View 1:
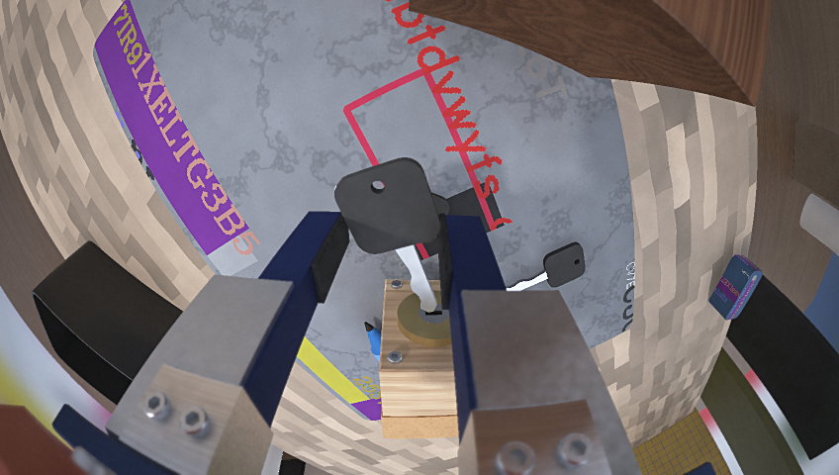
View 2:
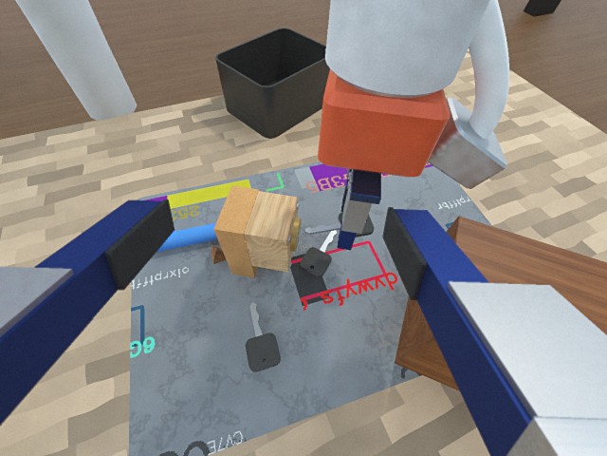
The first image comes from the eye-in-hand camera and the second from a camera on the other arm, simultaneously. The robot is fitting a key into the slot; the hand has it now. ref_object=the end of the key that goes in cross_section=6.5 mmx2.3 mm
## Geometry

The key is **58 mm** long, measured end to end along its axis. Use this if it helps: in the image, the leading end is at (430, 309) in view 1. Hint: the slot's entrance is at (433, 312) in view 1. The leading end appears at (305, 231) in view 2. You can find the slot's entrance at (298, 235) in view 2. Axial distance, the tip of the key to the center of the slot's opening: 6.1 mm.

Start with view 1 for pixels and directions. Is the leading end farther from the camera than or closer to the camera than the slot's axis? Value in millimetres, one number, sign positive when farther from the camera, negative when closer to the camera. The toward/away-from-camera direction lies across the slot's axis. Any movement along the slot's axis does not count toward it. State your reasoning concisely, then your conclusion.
View 1: leading end at (430, 309), slot at (433, 312)
View 2: leading end at (305, 231), slot at (298, 235)
Let g be the gap along the axis, d the offset away from view 1's camera, and s the offset to the right in view 1
s ≈ -1.2 mm
In view 1 it looks 1.1 mm out along the axis: 0.74 g + 0.68 d = 1.1
In view 2 it looks 5.8 mm out along the axis: 1.0 g + 0.07 d - 0.06 s = 5.8
Solving: g = 6.1 mm, d = -5.0 mm
So: -5.0
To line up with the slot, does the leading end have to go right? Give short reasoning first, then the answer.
Leading end at (430, 309), slot at (433, 312)
Gap along the axis ≈ 6.1 mm
Pushed straight in, it lands at (429, 321)
Its miss has a component of 3.1 px left
Scale that way ≈ 2.52 px/mm
Offset = 3.1 / 2.52 = 1.2 mm
So: Yes
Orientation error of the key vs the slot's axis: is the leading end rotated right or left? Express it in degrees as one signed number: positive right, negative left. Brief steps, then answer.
Leading end at (430, 309)
50 mm back along its center line: (382, 193)
If it were straight, that would be at (441, 182)
The difference has a component of 57.2 px left
At about 3.39 px/mm, that's 57.2 / 3.39 = 16.9 mm
Its rear end leans asin(16.9 / 50) = 20° that way, so its leading end points right
So: 20
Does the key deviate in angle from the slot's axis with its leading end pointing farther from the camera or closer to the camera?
Farther
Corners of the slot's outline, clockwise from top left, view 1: (425, 310), (441, 310), (442, 314), (425, 315)
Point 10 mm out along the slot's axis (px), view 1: (435, 293)
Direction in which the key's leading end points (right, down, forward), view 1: [0.30, 0.80, 0.52]
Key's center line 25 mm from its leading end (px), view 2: (333, 226)
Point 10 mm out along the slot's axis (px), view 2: (309, 237)
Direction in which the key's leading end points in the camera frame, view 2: [-0.98, 0.16, -0.08]
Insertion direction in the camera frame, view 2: [-0.98, -0.16, 0.07]
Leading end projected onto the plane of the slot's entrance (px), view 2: (298, 230)
